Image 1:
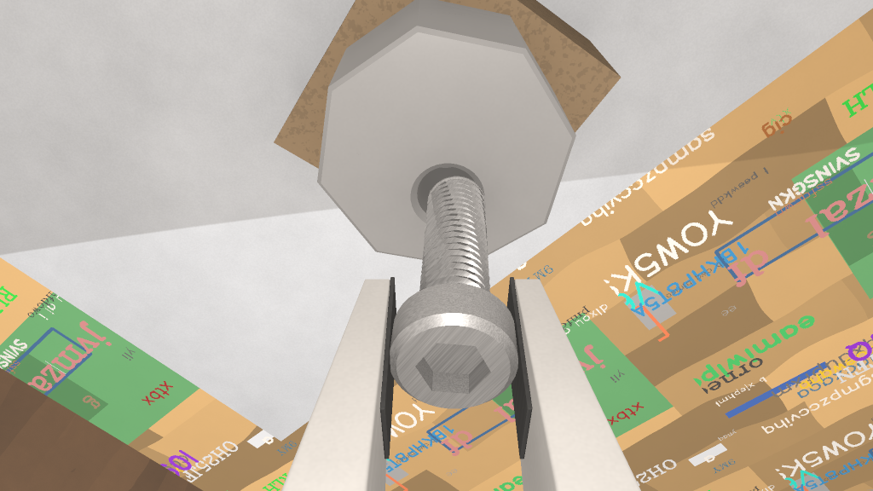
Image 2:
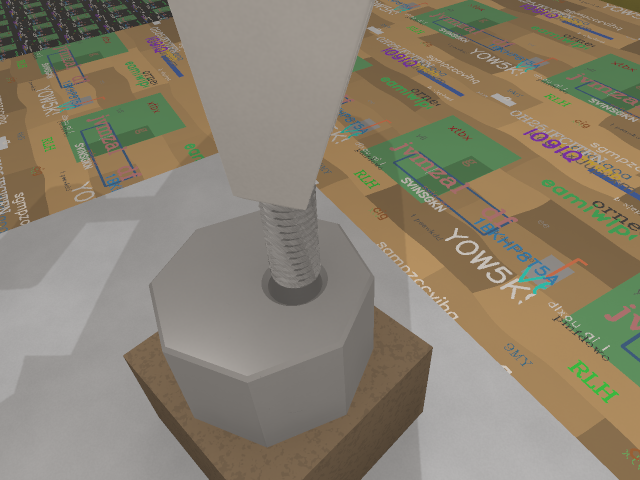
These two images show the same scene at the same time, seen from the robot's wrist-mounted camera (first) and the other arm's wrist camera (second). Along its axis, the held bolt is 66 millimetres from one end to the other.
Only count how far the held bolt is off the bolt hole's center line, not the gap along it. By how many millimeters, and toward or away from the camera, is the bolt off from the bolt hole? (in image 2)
2.4 mm away from the camera.
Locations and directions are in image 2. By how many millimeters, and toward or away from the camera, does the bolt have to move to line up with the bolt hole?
2.4 mm toward the camera.
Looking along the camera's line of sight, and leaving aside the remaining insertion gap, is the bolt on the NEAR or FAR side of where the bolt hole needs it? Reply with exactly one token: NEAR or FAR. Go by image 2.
FAR
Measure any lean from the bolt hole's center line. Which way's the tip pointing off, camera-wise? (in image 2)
Away from the camera.
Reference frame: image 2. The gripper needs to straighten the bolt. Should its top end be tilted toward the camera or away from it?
away
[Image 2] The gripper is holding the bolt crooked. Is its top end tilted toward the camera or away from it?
toward
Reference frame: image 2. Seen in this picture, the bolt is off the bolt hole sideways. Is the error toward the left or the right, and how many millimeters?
Toward the right, 0.7 mm
